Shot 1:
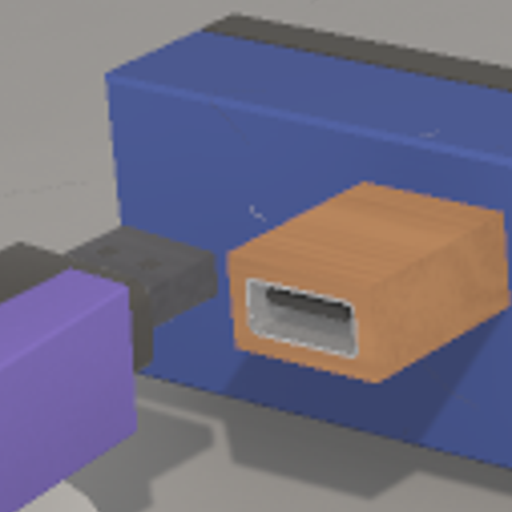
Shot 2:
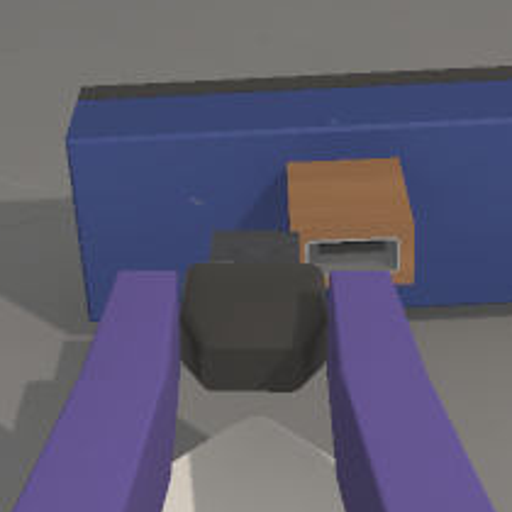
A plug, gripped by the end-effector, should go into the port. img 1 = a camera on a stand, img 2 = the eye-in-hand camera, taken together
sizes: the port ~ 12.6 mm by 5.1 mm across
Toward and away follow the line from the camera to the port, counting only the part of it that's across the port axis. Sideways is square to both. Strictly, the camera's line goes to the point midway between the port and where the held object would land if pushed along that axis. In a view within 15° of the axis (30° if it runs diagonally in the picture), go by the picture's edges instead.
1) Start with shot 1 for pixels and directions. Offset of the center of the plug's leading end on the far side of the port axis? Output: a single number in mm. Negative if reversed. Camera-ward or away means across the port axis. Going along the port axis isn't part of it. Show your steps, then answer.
Shot 1: tip at (170, 259), port at (301, 318)
Shot 2: tip at (255, 244), port at (352, 256)
Let g be the gap along the axis, d the offset away from shot 1's camera, and s the offset downward in shot 1
s ≈ -10.8 mm
In shot 1 it looks 8.1 mm out along the axis: 0.72 g + 0.69 d + 0.01 s = 8.1
In shot 2 it looks -13.0 mm across the axis (right is positive): -0.9 d + 0.44 s = -13.0
Solving: g = 2.6 mm, d = 9.2 mm
Final answer: 9.2

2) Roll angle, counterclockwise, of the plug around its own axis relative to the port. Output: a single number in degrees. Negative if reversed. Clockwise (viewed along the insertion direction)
-3

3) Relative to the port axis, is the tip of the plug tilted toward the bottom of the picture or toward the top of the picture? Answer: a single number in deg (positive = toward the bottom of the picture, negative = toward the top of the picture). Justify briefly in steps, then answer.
Tip at (170, 259)
10 mm back along its center line: (99, 295)
If it were straight, that would be at (100, 295)
The difference has a component of 0.9 px toward the top of the picture
At about 10.68 px/mm, that's 0.9 / 10.68 = 0.1 mm
Its tail end leans asin(0.1 / 10) = 1° that way, so its tip points toward the bottom of the picture
Final answer: 1

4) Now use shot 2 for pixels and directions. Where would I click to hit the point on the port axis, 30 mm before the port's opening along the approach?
(370, 386)

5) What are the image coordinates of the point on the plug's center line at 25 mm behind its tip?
(252, 349)

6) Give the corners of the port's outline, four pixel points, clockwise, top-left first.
(307, 243), (397, 239), (397, 270), (308, 274)

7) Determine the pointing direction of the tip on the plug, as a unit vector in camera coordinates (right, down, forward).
[0.01, -0.44, 0.90]

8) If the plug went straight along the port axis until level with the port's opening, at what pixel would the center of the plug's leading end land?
(255, 234)

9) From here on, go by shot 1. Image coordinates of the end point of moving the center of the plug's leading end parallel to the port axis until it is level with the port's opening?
(188, 249)
